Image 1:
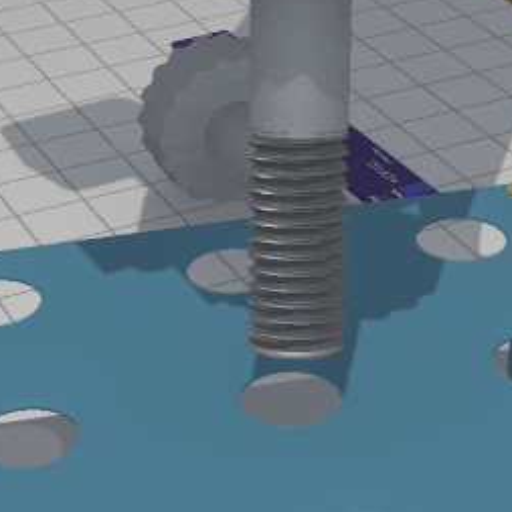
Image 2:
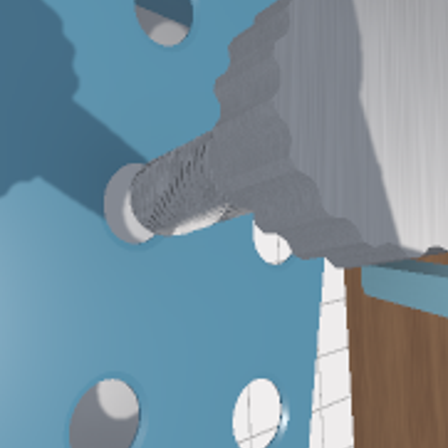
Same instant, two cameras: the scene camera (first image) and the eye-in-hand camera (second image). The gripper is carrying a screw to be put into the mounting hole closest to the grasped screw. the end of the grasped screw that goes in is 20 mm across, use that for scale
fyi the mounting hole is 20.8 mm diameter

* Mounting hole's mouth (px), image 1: (290, 393)
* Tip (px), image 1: (295, 348)
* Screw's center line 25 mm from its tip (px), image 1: (297, 225)
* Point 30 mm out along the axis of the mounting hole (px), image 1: (288, 265)
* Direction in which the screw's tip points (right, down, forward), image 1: [-0.01, 0.96, 0.27]
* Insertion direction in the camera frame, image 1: [0.03, 0.83, 0.55]
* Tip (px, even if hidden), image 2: (165, 197)
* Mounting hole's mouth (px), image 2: (139, 203)
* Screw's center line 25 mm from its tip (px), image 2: (209, 179)
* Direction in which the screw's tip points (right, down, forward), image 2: [-0.54, 0.25, 0.81]
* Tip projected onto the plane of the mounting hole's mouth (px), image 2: (139, 198)
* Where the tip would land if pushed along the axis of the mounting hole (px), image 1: (295, 392)
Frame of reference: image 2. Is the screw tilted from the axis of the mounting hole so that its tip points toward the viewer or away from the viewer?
Away
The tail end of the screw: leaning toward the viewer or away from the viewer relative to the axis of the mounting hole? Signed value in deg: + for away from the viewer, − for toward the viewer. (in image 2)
-16
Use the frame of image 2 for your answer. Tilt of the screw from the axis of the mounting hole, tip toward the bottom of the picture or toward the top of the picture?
Down
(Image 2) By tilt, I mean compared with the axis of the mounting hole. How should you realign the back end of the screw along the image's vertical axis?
Tilt it down
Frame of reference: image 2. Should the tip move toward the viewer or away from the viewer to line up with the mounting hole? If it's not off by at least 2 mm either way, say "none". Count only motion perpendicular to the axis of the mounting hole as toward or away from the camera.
none
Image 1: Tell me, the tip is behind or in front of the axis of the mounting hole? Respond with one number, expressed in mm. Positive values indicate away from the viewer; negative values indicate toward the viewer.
+0.6
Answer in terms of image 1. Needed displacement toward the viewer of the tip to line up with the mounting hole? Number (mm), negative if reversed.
+0.6
